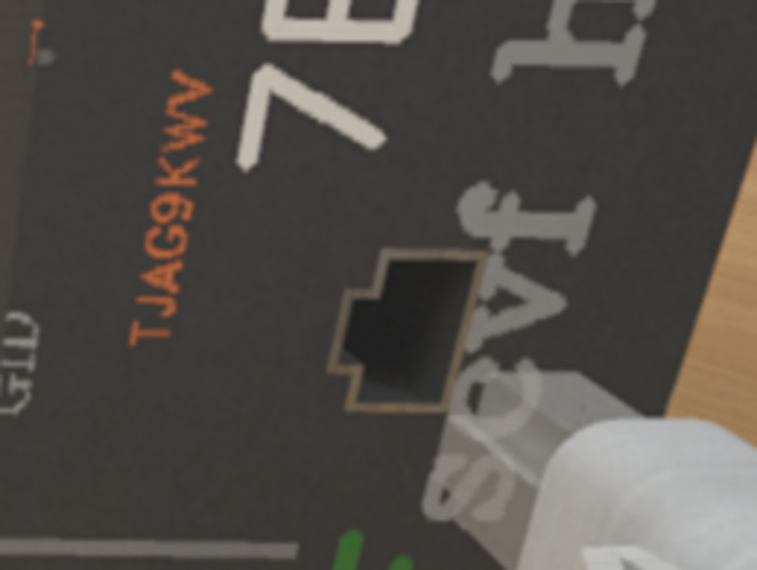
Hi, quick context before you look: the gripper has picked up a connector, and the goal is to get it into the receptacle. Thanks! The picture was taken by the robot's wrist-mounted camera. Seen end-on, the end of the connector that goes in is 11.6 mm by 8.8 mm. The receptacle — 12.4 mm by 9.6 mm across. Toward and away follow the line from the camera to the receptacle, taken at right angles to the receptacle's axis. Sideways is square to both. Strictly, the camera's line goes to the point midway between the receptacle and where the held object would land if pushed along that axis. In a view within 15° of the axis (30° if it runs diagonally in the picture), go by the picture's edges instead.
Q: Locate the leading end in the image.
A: (511, 444)
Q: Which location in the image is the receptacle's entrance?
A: (415, 332)
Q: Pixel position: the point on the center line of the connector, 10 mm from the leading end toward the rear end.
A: (578, 499)
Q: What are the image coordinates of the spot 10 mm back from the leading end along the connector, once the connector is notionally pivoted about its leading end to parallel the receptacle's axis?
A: (578, 499)
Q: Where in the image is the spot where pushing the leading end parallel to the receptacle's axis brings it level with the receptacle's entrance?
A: (428, 378)
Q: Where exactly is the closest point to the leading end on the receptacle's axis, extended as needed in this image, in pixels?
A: (497, 395)
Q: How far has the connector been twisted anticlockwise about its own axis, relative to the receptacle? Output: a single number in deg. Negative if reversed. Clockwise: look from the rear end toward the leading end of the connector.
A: 1.2
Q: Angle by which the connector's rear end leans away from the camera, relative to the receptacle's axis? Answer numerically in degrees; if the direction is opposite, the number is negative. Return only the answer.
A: 0.0
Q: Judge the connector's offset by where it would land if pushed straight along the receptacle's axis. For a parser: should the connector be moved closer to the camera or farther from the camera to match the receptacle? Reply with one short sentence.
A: It should be moved closer to the camera.
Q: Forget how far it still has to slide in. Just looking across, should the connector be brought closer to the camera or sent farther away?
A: closer
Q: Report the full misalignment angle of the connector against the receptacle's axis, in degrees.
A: 0.0
